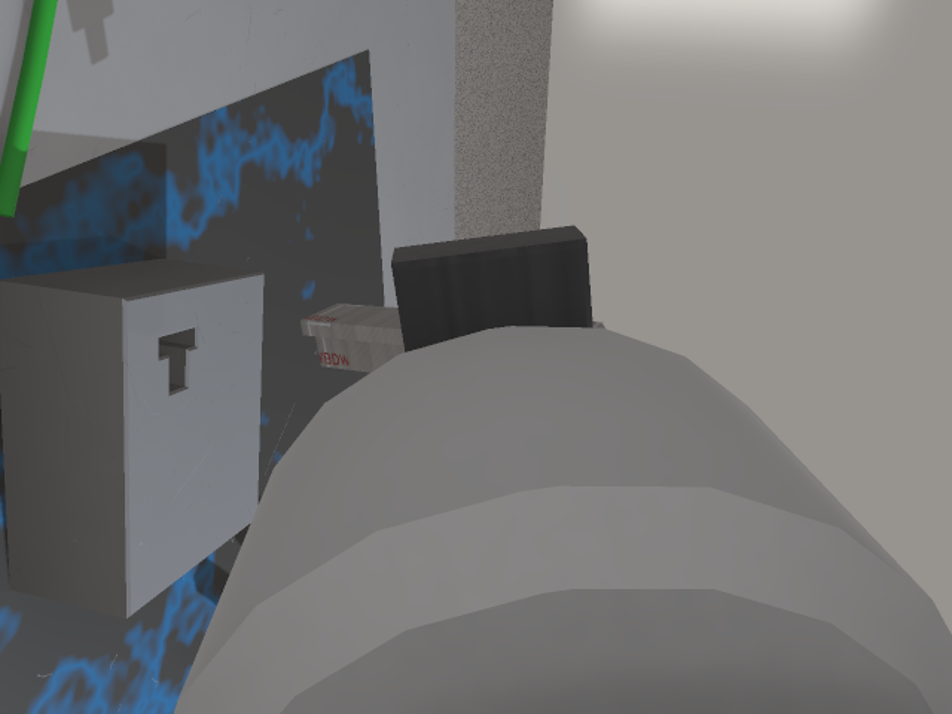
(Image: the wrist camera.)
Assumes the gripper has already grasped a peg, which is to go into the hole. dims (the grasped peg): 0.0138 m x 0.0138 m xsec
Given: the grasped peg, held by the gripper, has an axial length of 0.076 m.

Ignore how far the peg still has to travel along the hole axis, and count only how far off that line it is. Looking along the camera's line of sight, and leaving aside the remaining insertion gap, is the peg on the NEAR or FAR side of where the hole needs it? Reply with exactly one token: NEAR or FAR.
FAR
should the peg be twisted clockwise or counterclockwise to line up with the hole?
clockwise
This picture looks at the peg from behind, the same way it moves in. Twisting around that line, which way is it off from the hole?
Counterclockwise.
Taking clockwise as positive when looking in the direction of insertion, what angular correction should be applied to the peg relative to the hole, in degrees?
11°
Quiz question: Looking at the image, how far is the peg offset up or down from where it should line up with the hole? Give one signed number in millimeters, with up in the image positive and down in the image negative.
+11.7 mm
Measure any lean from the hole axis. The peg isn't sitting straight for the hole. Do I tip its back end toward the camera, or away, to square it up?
Away
